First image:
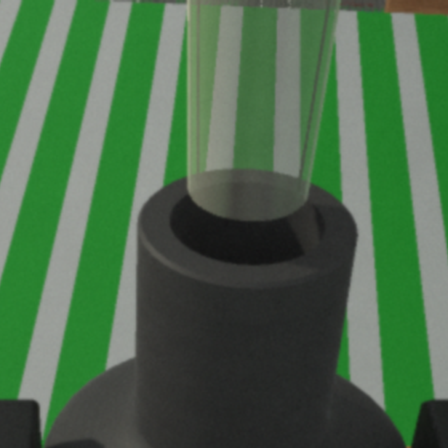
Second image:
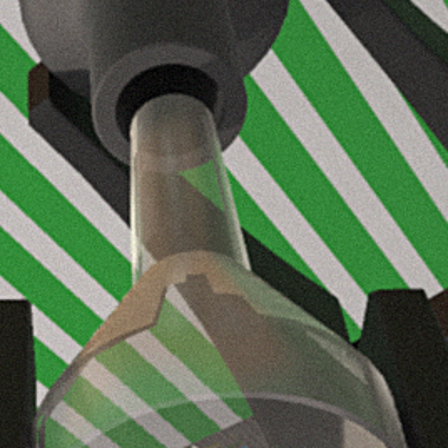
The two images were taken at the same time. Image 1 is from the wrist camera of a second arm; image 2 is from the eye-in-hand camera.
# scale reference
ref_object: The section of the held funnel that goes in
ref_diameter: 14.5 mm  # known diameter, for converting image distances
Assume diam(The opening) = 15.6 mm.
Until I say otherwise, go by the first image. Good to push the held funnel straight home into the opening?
Yes. It's lined up and straight, so slide it straight in.
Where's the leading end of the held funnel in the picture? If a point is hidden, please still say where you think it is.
(247,189)
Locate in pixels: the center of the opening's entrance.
(247,221)
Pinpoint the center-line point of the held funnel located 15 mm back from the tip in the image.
(259,41)
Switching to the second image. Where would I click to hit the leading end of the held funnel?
(172,129)
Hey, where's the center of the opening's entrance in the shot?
(170,111)
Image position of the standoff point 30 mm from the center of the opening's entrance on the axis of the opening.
(187,247)
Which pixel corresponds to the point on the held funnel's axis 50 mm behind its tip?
(206,394)
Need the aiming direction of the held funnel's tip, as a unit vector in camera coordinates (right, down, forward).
[-0.03, -0.66, 0.75]
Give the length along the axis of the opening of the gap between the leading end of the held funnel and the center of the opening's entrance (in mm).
3.9 mm
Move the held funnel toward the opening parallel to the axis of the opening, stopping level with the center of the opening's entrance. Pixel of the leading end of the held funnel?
(170,114)
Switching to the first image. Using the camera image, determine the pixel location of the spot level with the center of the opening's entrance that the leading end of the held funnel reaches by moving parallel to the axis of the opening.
(245,223)
